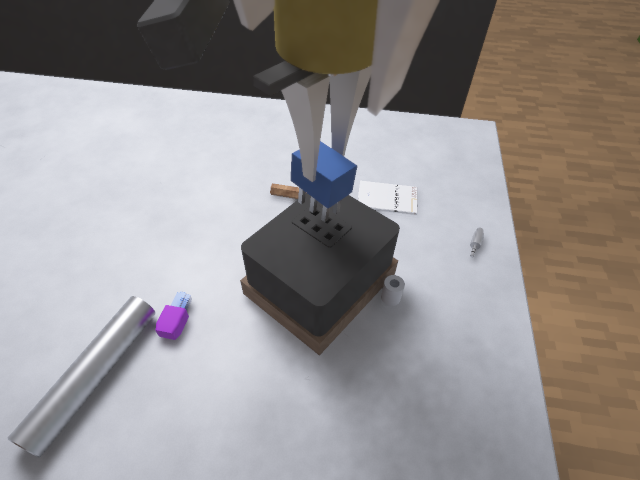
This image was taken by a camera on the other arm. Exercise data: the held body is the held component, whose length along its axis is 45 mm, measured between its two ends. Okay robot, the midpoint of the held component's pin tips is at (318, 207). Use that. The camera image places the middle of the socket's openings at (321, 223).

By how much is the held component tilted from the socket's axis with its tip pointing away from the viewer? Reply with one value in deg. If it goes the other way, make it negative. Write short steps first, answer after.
Tip at (318, 207)
30 mm back along its center line: (322, 176)
If it were straight, that would be at (319, 176)
The difference has a component of 0.4 px away from the viewer
At about 0.97 px/mm, that's 0.4 / 0.97 = 0.4 mm
Its upper end leans asin(0.4 / 30) = 1° that way, so its tip points toward the viewer
Final answer: -1

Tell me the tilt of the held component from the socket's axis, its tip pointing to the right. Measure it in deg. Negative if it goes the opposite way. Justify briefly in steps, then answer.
Tip at (318, 207)
30 mm back along its center line: (322, 176)
If it were straight, that would be at (319, 176)
The difference has a component of 3.3 px to the right
At about 1.45 px/mm, that's 3.3 / 1.45 = 2.3 mm
Its upper end leans asin(2.3 / 30) = 4° that way, so its tip points to the left
Final answer: -4

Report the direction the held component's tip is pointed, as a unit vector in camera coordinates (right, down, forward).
[-0.09, 0.64, 0.76]

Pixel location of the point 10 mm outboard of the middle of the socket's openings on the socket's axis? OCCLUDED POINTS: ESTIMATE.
(322, 214)

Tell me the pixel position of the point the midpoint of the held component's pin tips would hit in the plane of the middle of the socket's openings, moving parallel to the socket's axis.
(318, 222)
